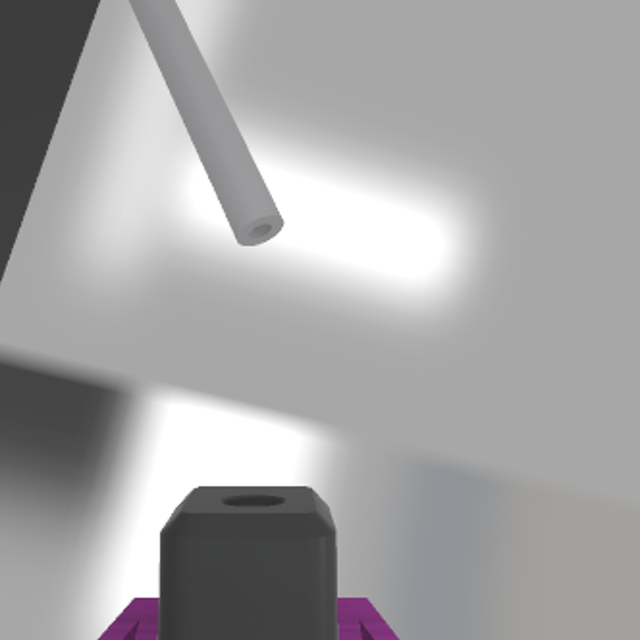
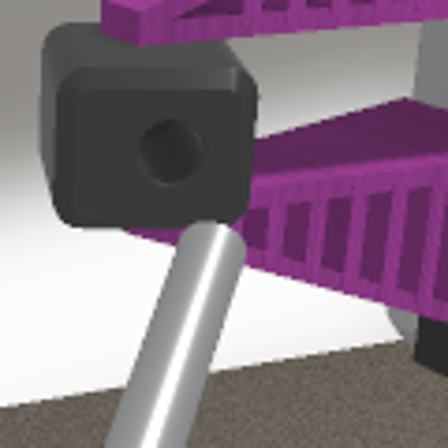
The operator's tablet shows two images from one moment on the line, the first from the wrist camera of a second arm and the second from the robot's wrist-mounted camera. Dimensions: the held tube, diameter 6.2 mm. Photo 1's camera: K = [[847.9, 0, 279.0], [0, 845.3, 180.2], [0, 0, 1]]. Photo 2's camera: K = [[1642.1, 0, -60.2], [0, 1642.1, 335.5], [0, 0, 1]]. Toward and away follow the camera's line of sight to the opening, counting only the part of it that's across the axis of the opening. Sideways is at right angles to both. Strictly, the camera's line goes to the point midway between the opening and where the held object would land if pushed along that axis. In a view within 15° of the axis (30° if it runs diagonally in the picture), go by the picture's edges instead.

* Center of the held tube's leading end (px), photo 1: (260, 231)
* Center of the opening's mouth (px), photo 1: (253, 500)
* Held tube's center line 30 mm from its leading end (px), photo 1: (179, 60)
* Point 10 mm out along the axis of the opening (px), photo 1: (253, 409)
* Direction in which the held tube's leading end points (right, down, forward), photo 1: [0.39, 0.77, -0.51]
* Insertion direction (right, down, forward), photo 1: [0.00, 0.98, -0.20]
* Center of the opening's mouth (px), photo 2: (170, 152)
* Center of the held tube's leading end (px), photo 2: (212, 247)
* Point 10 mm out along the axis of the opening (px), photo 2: (185, 181)
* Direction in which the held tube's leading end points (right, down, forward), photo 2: [0.33, -0.70, 0.63]
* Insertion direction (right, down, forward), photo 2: [-0.02, -0.40, 0.91]
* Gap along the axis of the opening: 3.1 cm
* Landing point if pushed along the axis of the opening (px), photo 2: (163, 146)
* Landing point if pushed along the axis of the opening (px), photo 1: (259, 499)
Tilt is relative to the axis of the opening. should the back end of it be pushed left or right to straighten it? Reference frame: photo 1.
right
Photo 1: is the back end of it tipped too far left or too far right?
left
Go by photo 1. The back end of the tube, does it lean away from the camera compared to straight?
Yes
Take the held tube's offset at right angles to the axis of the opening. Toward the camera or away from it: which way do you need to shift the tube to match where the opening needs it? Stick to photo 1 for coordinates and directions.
Toward
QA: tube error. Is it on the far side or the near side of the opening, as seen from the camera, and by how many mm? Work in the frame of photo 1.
Far side, 1 mm
